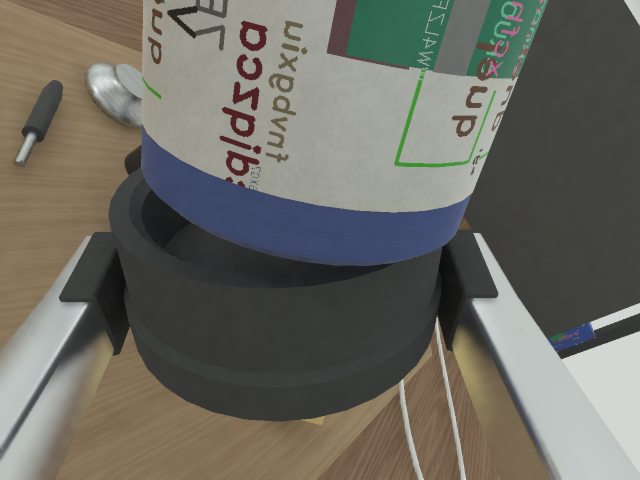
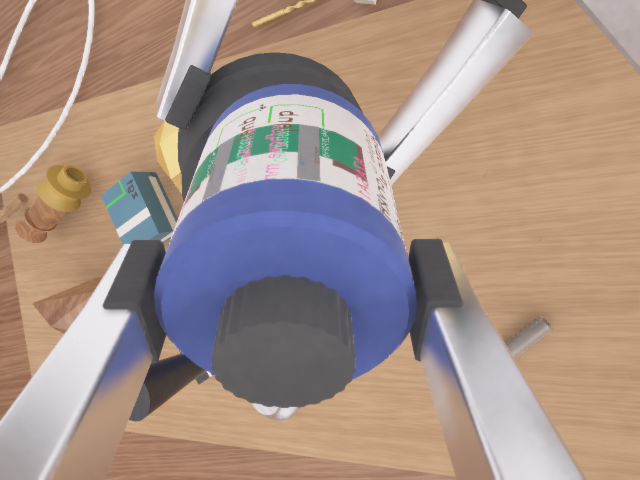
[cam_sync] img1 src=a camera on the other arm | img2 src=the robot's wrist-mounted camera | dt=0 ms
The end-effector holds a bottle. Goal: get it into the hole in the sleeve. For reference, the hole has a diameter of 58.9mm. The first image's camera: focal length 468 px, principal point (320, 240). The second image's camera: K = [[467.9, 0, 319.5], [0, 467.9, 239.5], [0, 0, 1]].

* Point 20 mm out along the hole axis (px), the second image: (294, 226)
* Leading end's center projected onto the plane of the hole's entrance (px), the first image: (305, 214)
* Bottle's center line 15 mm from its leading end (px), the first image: (320, 105)
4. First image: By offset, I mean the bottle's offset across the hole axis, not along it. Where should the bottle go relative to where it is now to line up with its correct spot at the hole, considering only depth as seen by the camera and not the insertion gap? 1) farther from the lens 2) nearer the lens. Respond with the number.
1
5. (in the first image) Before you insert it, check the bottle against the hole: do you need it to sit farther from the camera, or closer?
Farther
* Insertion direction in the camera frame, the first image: [-0.01, 0.84, 0.54]
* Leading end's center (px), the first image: (305, 185)
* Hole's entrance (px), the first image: (282, 186)
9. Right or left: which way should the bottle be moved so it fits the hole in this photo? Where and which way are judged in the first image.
left
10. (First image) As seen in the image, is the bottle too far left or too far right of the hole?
Too far right
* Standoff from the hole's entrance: 6 mm
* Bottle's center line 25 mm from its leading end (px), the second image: (292, 213)
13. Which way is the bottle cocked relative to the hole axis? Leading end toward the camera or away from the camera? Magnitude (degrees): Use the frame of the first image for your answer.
Toward, 2.7 degrees
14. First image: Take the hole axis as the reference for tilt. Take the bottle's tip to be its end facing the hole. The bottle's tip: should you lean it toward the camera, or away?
away
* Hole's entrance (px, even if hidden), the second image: (285, 189)
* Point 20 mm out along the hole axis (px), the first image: (278, 92)
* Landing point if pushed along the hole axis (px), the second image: (291, 157)
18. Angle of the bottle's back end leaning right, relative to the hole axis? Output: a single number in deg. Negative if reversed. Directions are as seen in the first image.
11.3
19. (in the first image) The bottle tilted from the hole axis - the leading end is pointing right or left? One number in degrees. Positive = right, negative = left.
-11.3
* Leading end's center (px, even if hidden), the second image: (294, 168)
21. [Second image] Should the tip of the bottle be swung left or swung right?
It should be swung left.
